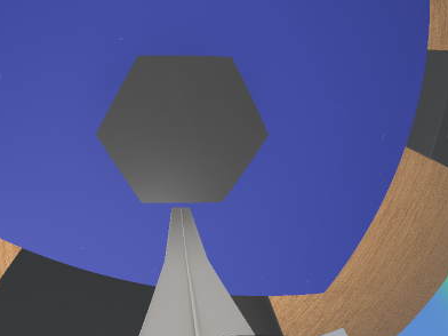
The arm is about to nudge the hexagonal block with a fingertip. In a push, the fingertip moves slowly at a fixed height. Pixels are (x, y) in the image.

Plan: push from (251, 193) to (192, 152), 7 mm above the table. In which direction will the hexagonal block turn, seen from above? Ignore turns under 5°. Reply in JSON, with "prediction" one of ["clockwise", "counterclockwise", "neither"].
{"prediction": "clockwise"}
